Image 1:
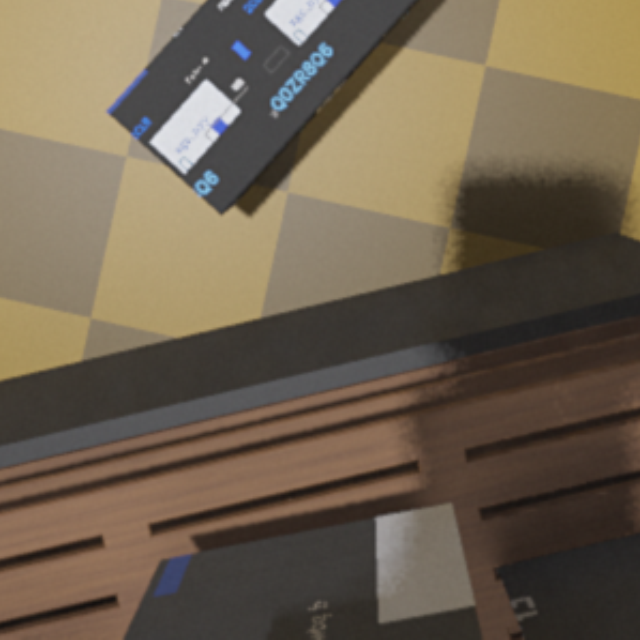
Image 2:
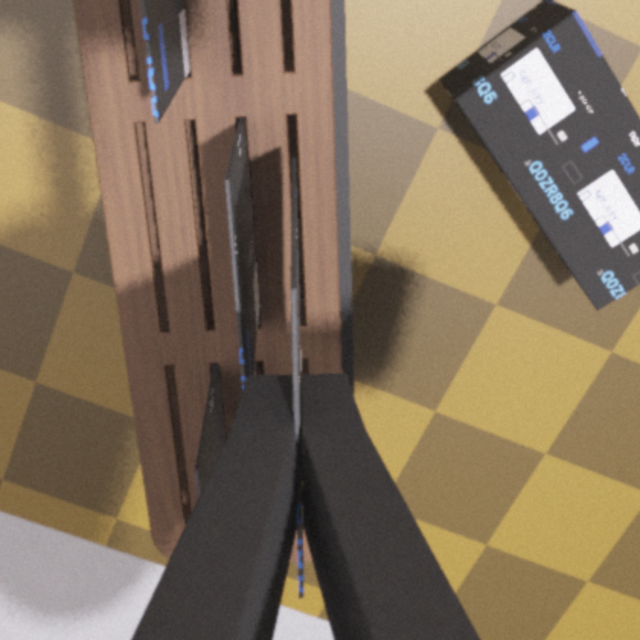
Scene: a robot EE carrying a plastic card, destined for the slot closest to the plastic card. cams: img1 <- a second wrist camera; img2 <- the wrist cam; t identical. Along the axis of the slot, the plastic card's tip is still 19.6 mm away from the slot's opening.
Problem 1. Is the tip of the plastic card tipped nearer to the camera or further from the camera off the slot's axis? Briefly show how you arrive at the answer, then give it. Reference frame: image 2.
Tip at (296, 272)
50 mm back along its center line: (297, 359)
If it were straight, that would be at (297, 368)
The difference has a component of 9.2 px nearer to the camera
At about 4.77 px/mm, that's 9.2 / 4.77 = 1.9 mm
Its rear end leans asin(1.9 / 50) = 2° that way, so its tip points further from the camera
So: Further
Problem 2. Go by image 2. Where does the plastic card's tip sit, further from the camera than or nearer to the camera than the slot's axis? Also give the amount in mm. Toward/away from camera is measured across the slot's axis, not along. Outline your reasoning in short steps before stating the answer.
Image 2: tip at (296, 272), slot at (297, 226)
Image 1: tip at (305, 533), slot at (284, 498)
Let g be the gap along the axis, d the offset away from image 2's camera, and s the offset to the right in image 2
s ≈ -0.1 mm
In image 2 it looks 10.7 mm out along the axis: 0.31 g + 0.95 d = 10.7
In image 1 it looks 5.4 mm out along the axis: 0.34 g - 0.29 d - 0.89 s = 5.4
Solving: g = 19.7 mm, d = 4.8 mm
So: 4.8 mm further
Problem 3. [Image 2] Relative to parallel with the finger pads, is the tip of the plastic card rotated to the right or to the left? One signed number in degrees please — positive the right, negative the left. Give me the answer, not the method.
+1
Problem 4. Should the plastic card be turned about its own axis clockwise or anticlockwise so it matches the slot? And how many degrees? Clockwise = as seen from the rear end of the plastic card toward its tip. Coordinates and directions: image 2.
1° anticlockwise
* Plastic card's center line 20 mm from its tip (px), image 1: (297, 583)
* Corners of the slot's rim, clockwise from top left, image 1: (148, 524), (417, 460), (420, 472), (151, 536)
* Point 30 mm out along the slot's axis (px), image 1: (276, 562)
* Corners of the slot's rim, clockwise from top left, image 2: (286, 114), (296, 114), (306, 326), (297, 326)
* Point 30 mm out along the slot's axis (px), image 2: (297, 268)
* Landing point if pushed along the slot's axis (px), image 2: (296, 244)
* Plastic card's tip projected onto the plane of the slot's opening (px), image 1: (307, 494)
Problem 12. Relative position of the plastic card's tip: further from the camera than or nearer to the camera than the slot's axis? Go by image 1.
Nearer
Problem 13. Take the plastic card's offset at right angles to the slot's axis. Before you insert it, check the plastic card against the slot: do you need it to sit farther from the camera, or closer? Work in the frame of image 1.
Farther
